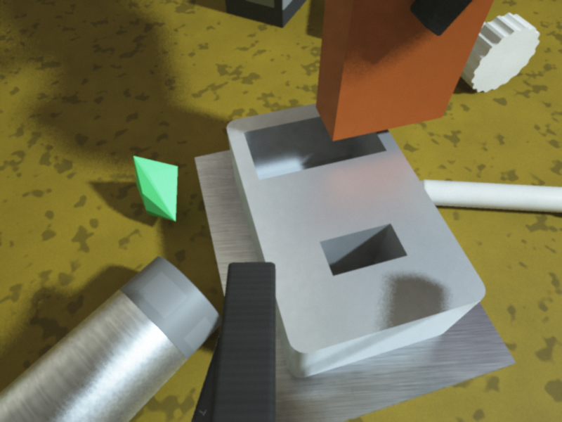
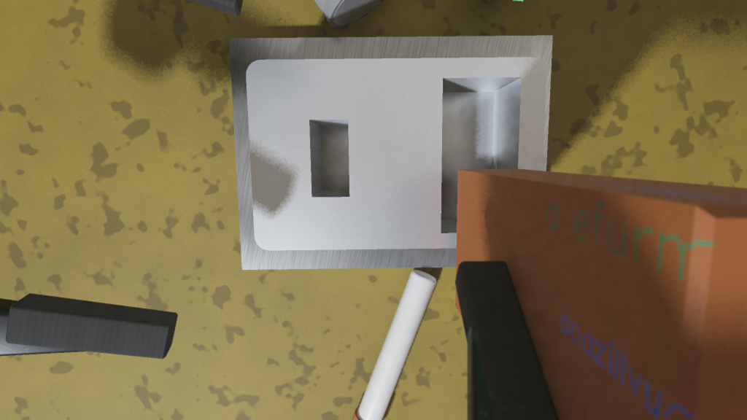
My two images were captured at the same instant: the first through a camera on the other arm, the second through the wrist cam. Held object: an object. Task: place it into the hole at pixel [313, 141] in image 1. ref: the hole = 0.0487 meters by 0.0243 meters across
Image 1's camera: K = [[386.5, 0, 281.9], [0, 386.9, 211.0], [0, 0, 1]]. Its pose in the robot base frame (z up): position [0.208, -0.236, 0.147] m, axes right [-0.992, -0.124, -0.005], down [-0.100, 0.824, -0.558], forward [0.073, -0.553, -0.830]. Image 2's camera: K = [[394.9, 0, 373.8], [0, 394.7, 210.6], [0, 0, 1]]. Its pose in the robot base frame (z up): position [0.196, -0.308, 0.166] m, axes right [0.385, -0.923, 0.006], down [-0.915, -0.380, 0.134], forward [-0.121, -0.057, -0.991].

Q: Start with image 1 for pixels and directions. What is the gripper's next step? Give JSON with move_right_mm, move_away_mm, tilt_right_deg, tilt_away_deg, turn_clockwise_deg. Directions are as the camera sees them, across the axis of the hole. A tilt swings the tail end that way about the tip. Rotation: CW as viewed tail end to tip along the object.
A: {"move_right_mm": -21.7, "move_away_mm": -12.2, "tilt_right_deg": 0, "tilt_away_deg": 0, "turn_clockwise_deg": 0}

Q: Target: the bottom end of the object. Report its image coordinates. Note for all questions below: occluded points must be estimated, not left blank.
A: (377, 114)

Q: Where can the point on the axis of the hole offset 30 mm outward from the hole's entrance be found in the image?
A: (319, 73)

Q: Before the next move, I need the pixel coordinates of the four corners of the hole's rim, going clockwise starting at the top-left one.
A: (243, 132), (361, 107), (386, 150), (259, 179)

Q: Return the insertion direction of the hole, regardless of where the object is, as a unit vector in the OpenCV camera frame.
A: [0.00, 0.56, 0.83]

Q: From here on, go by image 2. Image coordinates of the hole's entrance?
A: (480, 157)

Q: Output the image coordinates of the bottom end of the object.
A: (485, 238)

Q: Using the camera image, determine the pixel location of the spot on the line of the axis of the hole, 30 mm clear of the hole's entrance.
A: (513, 157)

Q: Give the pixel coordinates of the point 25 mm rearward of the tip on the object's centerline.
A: (514, 259)

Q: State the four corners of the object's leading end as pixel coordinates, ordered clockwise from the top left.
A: (460, 172), (514, 171), (509, 301), (457, 302)

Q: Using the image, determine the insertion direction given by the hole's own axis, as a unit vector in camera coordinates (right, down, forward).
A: [-0.01, -0.13, 0.99]

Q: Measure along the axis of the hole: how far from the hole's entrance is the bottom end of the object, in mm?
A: 6.5 mm

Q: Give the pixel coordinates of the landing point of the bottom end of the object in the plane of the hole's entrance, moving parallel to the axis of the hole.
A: (479, 234)

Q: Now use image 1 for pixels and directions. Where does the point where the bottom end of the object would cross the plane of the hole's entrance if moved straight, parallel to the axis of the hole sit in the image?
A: (374, 127)

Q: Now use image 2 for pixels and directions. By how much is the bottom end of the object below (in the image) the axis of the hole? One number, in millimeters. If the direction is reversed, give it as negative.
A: 23.2

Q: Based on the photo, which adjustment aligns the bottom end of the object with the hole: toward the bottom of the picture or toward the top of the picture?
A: up

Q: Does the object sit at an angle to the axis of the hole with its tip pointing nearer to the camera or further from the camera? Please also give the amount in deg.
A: 0°
